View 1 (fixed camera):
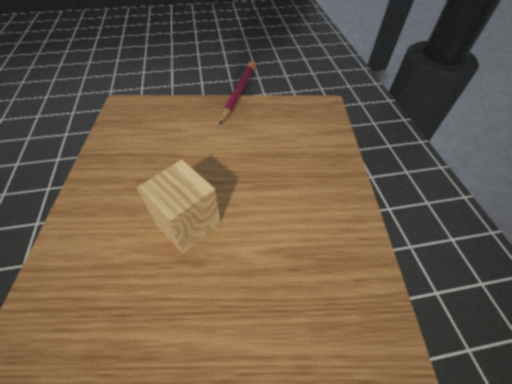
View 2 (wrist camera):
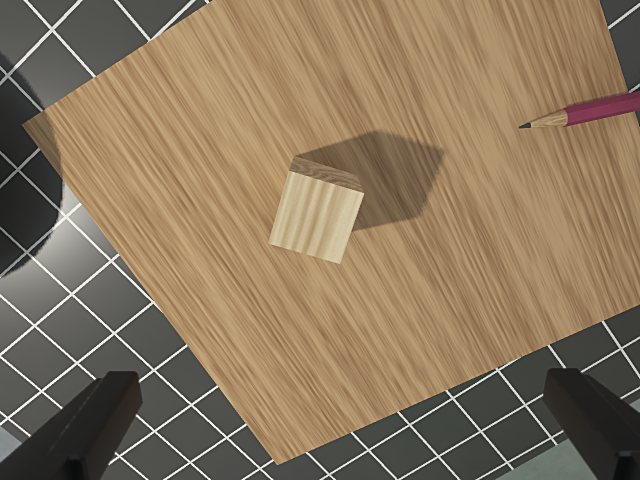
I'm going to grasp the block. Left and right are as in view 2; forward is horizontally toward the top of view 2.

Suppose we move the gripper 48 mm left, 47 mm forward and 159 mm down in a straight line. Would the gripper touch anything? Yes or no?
No
